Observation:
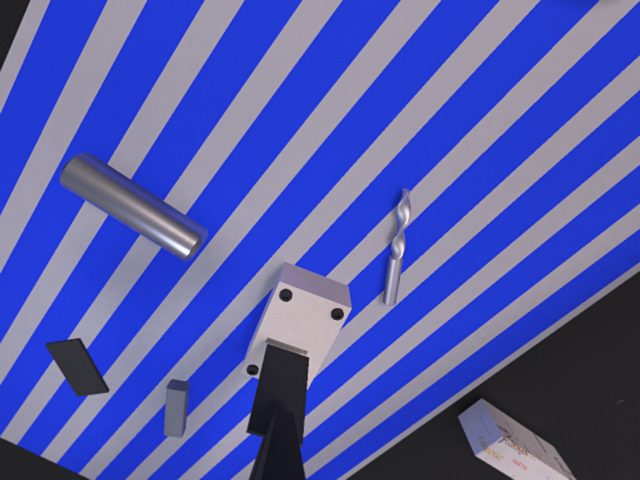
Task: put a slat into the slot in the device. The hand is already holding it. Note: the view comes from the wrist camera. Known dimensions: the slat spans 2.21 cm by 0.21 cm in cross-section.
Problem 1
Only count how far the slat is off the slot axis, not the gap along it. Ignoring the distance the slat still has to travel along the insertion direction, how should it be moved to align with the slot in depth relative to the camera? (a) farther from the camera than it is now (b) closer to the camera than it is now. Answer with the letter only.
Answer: a
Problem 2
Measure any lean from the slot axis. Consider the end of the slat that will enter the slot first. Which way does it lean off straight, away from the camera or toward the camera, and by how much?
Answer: Toward the camera, 5.7°
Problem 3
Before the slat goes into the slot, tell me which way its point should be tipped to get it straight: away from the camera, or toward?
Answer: Away
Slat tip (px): [288, 351]
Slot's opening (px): [287, 346]
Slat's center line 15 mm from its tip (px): [284, 376]
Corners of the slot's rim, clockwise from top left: [267, 337], [307, 351], [305, 355], [265, 341]
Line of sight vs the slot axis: 40.1°
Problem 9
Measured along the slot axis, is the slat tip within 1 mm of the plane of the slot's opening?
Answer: No
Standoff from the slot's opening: 9 mm
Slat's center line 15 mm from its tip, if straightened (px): [284, 374]
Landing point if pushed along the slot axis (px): [289, 339]
